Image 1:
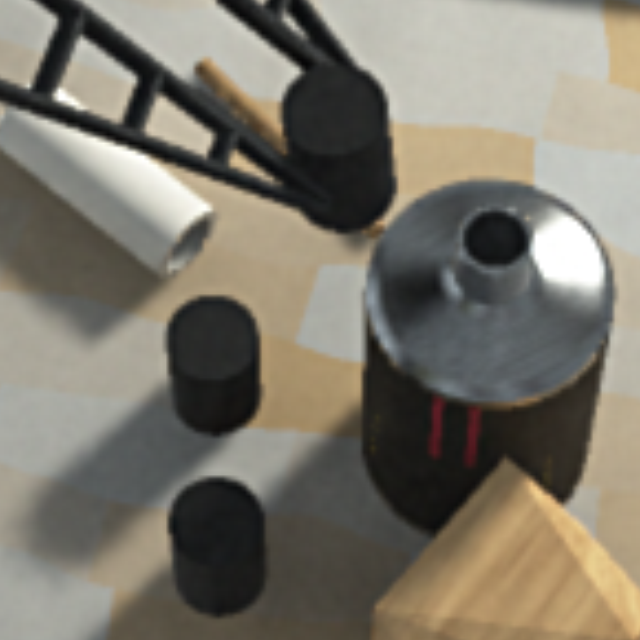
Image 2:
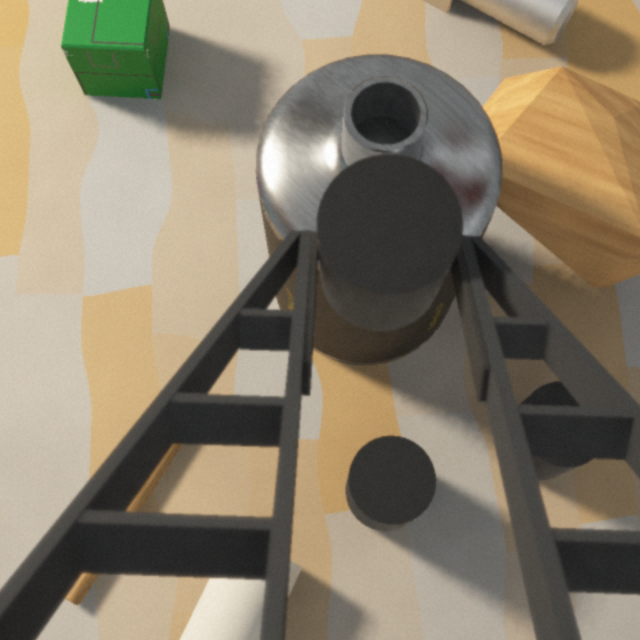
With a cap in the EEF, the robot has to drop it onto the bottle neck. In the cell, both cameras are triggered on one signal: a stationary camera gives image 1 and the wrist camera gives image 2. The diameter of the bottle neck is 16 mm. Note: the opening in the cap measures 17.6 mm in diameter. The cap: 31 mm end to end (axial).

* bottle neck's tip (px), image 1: [495, 239]
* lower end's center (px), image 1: [345, 188]
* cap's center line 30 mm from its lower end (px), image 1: [334, 112]
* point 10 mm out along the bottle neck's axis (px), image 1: [497, 216]
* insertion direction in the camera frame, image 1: [0.01, 0.46, 0.89]
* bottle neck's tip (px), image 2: [385, 113]
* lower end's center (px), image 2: [380, 272]
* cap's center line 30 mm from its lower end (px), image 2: [389, 225]
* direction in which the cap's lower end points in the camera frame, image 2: [0.03, 0.22, 0.98]
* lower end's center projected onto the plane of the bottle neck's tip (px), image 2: [379, 276]
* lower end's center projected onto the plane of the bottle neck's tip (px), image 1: [345, 193]
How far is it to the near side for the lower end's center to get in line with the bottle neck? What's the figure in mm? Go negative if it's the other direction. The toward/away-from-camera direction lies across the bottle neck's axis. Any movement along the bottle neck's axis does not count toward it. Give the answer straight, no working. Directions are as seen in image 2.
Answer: -32.0
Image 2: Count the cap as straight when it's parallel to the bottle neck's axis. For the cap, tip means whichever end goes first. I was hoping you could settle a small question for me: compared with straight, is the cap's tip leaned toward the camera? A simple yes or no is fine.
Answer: No
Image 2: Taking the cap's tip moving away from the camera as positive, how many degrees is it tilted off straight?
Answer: 5°
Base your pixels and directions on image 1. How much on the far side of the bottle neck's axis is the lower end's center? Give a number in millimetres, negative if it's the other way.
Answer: 8.4
